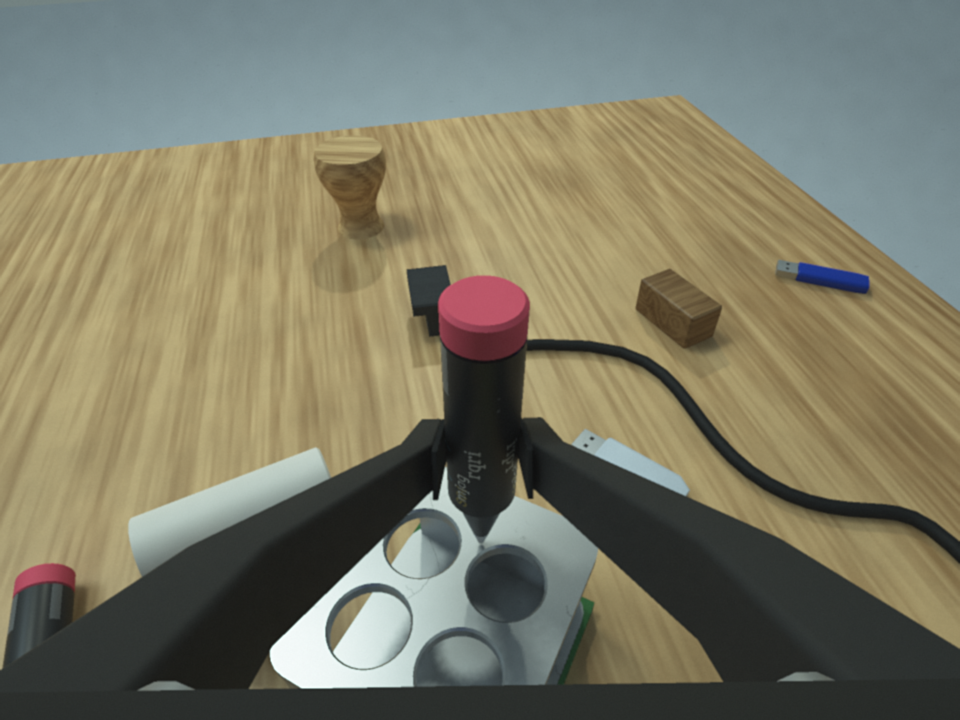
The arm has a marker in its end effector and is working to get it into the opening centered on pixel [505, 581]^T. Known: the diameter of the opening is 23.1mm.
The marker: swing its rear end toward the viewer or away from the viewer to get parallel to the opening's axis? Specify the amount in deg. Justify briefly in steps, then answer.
Lower end at [480, 540]
50 mm back along its center line: [482, 435]
If it were straight, that would be at [478, 436]
The difference has a component of 0.3 px away from the viewer
At about 3.07 px/mm, that's 0.3 / 3.07 = 0.1 mm
Its rear end leans asin(0.1 / 50) = 0° that way
Final answer: 0 degrees
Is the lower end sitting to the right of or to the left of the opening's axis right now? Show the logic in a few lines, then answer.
Lower end at [480, 540], opening at [505, 581]
Gap along the axis ≈ 1.3 mm
Pushed straight in, it lands at [480, 543]
Its miss has a component of 25.2 px to the left
Scale that way ≈ 3.31 px/mm
Offset = 25.2 / 3.31 = 7.6 mm
Final answer: Left
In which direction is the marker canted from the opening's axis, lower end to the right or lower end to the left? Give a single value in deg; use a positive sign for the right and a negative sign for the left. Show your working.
Lower end at [480, 540]
50 mm back along its center line: [482, 435]
If it were straight, that would be at [478, 436]
The difference has a component of 3.6 px to the right
At about 3.97 px/mm, that's 3.6 / 3.97 = 0.9 mm
Its rear end leans asin(0.9 / 50) = 1° that way, so its lower end points to the left
Final answer: -1
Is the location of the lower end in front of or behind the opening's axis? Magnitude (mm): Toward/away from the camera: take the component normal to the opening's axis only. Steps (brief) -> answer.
Lower end at [480, 540], opening at [505, 581]
Gap along the axis ≈ 1.3 mm
Pushed straight in, it lands at [480, 543]
Its miss has a component of 38.2 px away from the viewer
Scale that way ≈ 3.06 px/mm
Offset = 38.2 / 3.06 = 12.5 mm
Final answer: Behind, 12.5 mm
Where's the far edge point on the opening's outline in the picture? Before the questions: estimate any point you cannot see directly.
[505, 546]
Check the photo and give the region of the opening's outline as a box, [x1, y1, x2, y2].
[467, 546, 545, 620]
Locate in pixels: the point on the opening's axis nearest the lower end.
[506, 579]
